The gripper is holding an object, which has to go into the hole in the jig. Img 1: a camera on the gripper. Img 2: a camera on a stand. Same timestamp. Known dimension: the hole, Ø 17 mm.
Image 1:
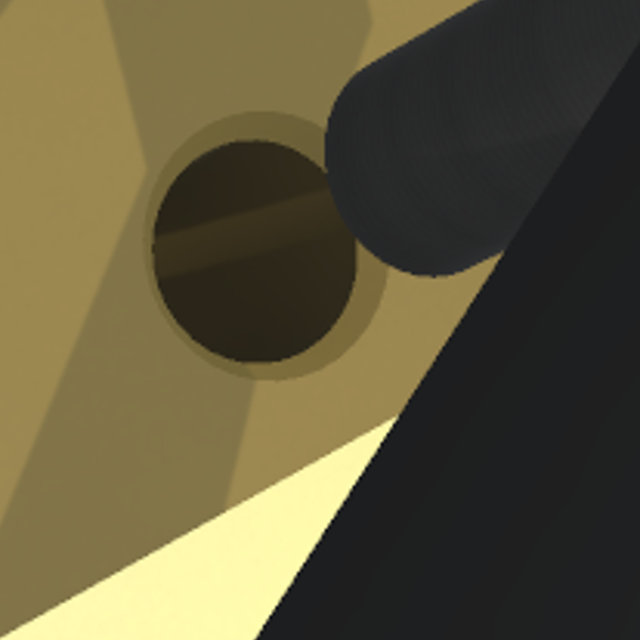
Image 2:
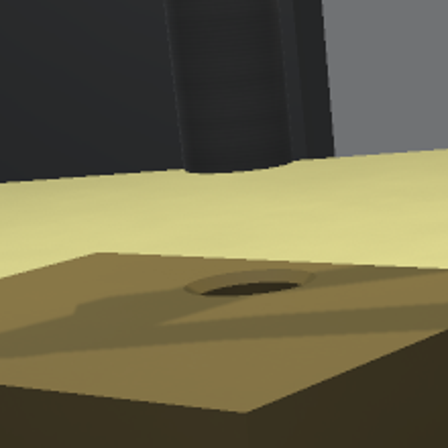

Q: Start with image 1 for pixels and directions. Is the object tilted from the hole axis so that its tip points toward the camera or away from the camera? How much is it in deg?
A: 0.0°

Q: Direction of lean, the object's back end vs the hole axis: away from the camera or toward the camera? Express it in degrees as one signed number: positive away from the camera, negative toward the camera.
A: 0.0

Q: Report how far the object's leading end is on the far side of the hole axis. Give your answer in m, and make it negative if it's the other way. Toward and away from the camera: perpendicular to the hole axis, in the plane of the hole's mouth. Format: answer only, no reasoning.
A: 0.000

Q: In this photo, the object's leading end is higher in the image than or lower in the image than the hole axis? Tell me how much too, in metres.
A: 0.000 m
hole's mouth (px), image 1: [274, 240]
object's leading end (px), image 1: [425, 162]
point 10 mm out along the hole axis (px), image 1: [359, 195]
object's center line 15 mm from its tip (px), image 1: [569, 84]
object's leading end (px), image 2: [239, 165]
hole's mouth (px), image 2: [250, 282]
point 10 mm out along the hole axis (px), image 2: [243, 215]
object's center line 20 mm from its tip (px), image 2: [223, 23]
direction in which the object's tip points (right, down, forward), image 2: [0.08, 0.92, 0.38]
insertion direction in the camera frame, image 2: [0.08, 0.92, 0.38]
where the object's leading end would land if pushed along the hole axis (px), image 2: [251, 282]
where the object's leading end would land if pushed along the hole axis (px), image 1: [273, 243]

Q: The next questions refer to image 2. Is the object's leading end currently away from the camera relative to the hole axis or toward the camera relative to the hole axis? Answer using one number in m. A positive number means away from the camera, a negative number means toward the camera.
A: 0.000
